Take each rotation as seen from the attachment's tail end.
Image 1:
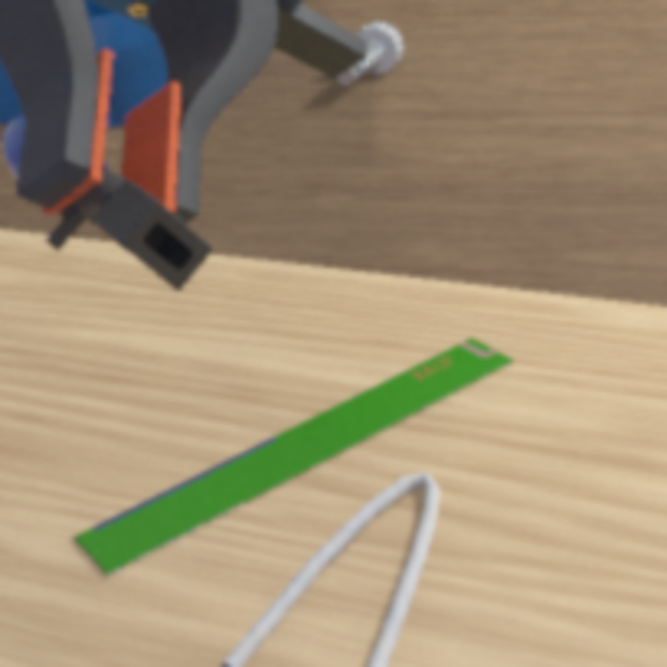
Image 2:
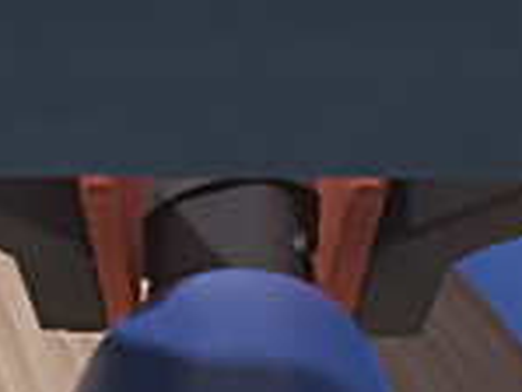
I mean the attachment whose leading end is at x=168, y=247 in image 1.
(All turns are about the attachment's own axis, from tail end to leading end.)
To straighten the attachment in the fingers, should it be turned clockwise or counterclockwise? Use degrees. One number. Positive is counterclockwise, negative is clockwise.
-16
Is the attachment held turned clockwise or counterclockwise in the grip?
counterclockwise
